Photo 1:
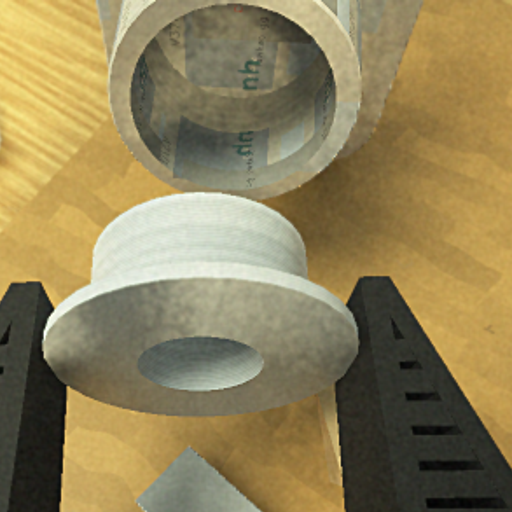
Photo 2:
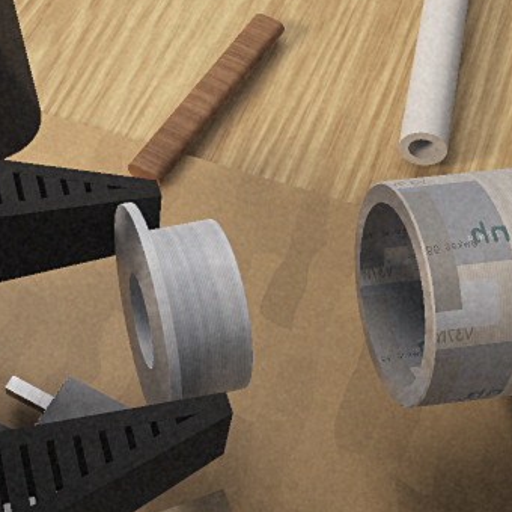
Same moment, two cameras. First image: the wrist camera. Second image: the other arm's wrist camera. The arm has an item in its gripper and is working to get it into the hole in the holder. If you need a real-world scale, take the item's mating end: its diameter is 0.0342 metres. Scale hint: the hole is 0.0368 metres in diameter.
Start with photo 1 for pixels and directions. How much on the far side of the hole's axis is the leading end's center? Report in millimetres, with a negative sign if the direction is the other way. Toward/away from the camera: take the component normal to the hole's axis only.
1.2
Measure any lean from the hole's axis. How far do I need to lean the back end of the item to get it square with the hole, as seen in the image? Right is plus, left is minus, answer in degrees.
-6°
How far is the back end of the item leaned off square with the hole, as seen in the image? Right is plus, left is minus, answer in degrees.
6°
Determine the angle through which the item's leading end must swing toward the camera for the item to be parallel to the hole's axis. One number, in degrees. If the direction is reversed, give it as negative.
1
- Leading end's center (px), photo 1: (199, 270)
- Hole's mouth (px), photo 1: (231, 114)
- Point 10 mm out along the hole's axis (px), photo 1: (227, 157)
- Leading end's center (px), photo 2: (224, 303)
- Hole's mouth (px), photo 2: (389, 294)
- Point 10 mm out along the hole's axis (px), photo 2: (340, 300)
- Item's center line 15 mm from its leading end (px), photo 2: (151, 318)
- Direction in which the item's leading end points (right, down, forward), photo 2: [0.97, -0.18, 0.15]
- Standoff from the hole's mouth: 32.7 mm
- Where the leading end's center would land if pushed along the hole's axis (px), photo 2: (384, 285)
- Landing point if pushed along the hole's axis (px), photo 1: (215, 118)
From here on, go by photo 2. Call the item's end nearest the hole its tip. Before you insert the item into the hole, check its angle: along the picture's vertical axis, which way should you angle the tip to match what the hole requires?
Down
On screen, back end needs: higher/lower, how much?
Higher, 5°
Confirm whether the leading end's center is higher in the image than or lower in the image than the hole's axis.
Higher
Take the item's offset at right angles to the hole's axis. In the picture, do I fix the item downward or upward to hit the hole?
Fix it downward in the picture.
